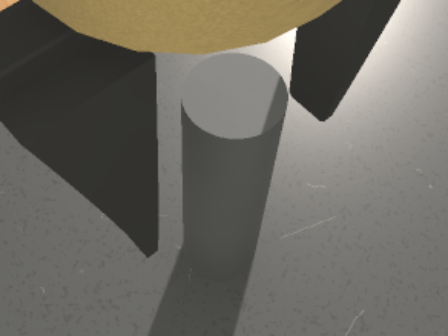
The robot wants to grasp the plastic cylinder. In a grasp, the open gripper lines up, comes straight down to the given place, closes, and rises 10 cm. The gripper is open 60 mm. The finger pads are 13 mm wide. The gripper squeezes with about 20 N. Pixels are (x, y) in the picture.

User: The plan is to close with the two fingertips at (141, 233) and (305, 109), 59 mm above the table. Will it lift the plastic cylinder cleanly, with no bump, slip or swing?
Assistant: Yes.
